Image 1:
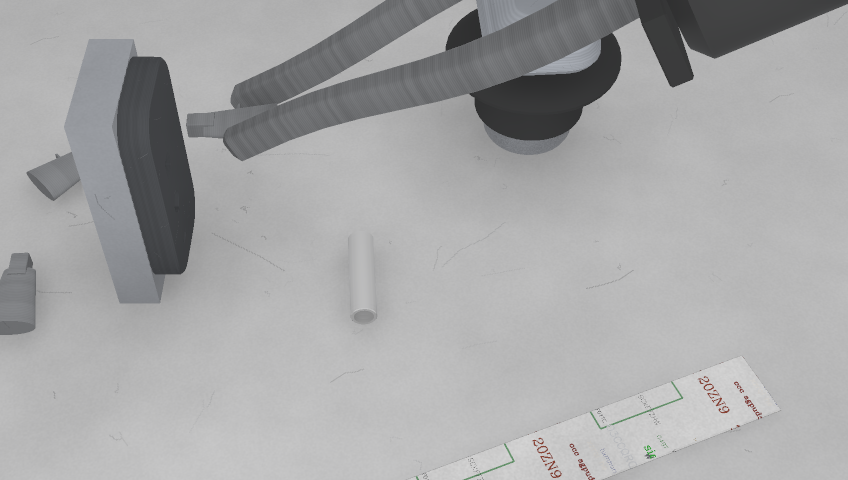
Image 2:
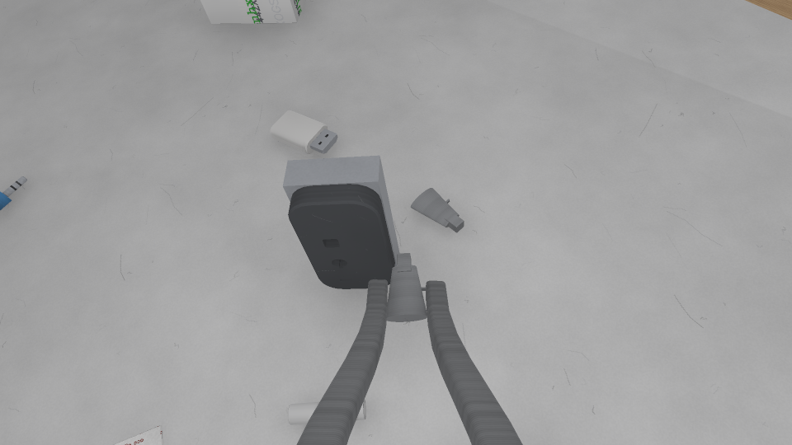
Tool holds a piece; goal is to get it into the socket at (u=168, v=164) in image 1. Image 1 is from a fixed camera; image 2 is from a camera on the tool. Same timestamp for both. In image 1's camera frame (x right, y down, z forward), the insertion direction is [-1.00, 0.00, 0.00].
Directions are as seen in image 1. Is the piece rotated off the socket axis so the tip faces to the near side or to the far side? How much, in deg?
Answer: Near side, 2°

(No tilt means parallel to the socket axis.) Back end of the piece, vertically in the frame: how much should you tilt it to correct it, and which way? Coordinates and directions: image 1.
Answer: 2°, down

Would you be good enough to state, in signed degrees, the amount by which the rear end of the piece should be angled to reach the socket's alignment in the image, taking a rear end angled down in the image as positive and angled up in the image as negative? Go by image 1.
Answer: +2°

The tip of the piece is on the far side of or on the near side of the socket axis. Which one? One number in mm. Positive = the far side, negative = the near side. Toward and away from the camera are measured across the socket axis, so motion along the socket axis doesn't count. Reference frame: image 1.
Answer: +26.8

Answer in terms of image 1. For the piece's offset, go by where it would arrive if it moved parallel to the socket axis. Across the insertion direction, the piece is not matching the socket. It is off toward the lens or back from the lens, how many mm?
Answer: Back from the lens, 26.8 mm.

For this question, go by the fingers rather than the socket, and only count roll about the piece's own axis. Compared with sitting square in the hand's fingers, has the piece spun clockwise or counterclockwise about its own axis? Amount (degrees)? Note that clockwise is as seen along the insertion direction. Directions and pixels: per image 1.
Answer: Counterclockwise, 7°

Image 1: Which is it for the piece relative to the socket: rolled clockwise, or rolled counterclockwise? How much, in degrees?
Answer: 0°

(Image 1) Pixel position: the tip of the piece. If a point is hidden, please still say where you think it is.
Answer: (187, 125)

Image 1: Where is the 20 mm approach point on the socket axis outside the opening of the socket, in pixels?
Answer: (241, 164)

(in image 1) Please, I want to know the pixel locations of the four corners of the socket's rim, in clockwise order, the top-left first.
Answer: (167, 148), (171, 163), (168, 179), (164, 164)

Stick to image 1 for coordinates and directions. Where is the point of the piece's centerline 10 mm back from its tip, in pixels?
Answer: (222, 124)

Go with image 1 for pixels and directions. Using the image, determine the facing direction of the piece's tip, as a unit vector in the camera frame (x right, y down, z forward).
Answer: [-1.00, 0.03, -0.04]

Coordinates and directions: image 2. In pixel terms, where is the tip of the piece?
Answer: (404, 256)

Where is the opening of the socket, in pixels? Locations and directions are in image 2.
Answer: (331, 243)

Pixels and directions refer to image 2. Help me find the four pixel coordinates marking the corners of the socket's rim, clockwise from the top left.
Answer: (321, 239), (337, 238), (340, 247), (325, 247)

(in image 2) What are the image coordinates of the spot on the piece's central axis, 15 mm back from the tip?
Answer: (405, 290)

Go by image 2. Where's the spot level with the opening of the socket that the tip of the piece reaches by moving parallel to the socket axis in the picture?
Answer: (404, 255)

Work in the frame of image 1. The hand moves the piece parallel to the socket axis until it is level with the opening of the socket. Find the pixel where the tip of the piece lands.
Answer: (186, 125)

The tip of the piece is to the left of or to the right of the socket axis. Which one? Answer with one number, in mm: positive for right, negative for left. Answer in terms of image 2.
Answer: +28.3

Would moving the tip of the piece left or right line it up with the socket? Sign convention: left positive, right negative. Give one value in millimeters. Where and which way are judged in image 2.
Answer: +28.3
